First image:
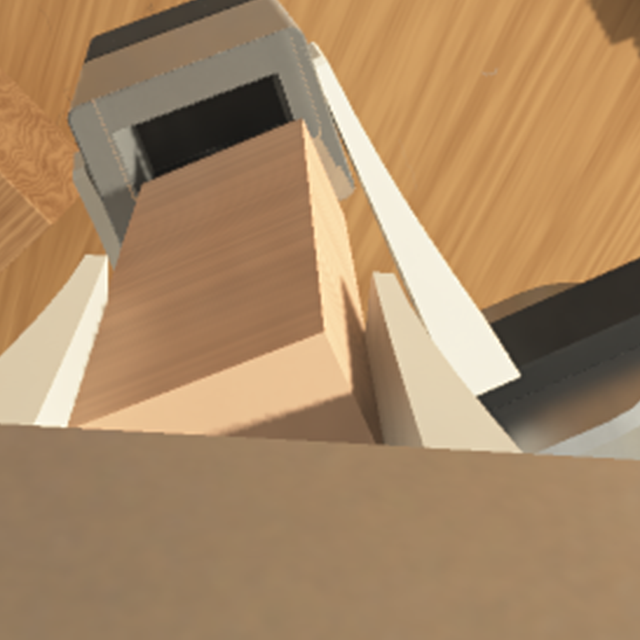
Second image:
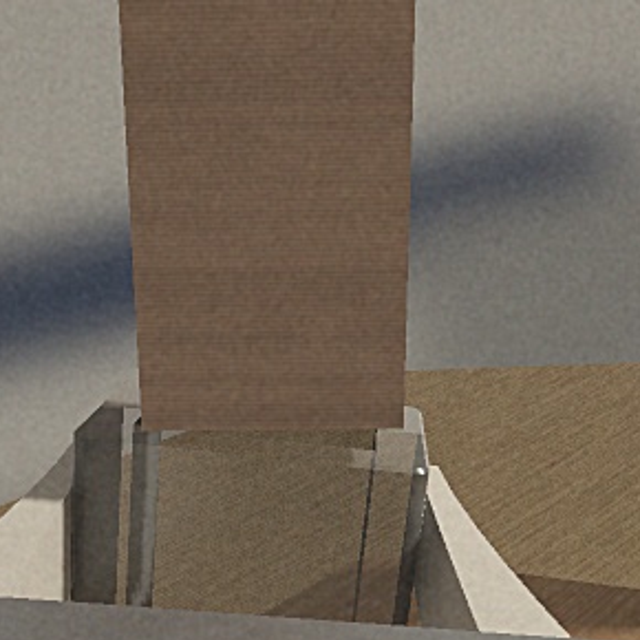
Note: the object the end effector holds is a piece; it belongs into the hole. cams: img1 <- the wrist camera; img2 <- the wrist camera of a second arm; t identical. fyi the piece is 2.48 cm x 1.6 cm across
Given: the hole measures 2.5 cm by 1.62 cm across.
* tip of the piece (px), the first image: [243, 200]
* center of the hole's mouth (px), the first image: [214, 154]
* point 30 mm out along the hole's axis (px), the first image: [227, 218]
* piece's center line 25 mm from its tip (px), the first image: [240, 264]
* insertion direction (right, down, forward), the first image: [-0.10, -0.36, 0.93]
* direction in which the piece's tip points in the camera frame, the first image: [0.00, -0.39, 0.92]
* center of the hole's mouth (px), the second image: [262, 418]
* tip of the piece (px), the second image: [274, 410]
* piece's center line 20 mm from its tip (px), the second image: [271, 206]
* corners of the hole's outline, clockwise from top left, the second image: [163, 390], [377, 412], [376, 450], [133, 424]
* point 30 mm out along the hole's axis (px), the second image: [286, 126]
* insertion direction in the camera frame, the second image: [-0.08, 0.94, 0.34]
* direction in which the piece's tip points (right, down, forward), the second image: [0.01, 0.94, 0.33]
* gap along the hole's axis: 3 mm
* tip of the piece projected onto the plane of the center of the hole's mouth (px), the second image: [271, 437]
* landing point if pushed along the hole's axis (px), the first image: [242, 194]

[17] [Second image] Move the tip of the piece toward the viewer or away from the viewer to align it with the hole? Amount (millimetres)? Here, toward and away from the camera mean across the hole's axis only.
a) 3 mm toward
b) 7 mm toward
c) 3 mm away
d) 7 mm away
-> d

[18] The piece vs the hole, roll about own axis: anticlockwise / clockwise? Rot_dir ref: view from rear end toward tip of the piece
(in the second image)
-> anticlockwise

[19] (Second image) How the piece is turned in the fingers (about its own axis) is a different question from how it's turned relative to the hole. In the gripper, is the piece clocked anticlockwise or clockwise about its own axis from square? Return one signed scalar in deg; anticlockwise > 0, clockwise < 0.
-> 27

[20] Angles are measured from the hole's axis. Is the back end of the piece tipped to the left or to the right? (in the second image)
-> left

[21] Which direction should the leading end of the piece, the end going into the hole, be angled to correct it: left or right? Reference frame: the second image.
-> left

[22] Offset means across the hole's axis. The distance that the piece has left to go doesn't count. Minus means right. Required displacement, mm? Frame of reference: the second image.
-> 1 mm

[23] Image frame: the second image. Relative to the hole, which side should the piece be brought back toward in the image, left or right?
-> Left
